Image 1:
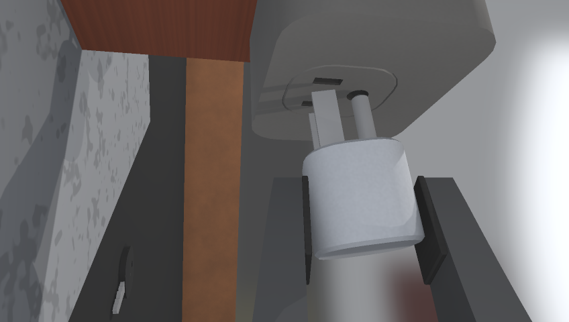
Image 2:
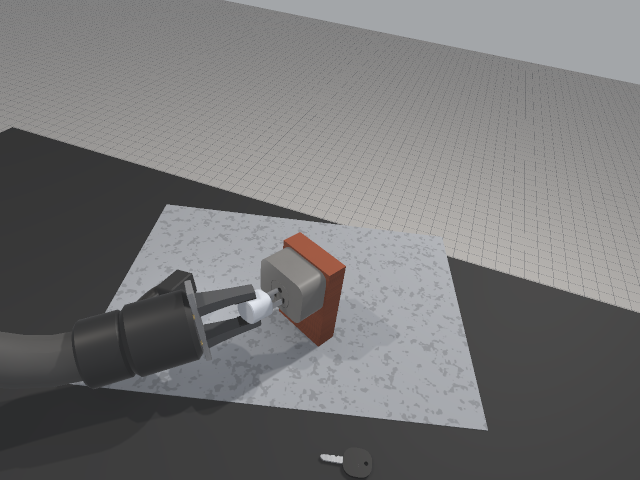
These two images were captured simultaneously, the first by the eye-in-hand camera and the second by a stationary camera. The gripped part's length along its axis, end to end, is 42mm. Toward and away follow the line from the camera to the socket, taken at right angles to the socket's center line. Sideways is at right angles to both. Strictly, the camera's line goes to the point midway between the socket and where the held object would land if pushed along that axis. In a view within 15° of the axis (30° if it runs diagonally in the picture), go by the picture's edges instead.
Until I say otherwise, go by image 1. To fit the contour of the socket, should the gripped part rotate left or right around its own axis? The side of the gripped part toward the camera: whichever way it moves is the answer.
right

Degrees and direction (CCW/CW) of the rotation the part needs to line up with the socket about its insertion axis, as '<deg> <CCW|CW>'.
11.8 CW

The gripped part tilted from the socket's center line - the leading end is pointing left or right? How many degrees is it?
left, 4.2°

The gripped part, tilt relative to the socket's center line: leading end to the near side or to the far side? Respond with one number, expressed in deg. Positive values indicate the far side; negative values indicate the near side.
-1.4

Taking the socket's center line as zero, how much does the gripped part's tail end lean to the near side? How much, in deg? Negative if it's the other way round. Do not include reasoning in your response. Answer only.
-1.4
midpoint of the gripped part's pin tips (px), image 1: (338, 100)
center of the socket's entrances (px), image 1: (338, 94)
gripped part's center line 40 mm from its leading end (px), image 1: (365, 242)
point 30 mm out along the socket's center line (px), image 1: (349, 196)
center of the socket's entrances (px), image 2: (279, 294)
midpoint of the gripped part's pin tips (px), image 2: (277, 294)
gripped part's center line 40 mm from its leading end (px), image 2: (246, 310)
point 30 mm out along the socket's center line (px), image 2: (257, 307)
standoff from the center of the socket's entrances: 2.3 mm
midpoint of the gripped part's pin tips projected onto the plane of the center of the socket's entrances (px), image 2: (279, 293)
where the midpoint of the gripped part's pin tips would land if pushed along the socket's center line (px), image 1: (337, 92)

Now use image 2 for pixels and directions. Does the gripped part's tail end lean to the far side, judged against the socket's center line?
no

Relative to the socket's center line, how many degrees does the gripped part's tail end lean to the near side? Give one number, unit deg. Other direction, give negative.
+3.5
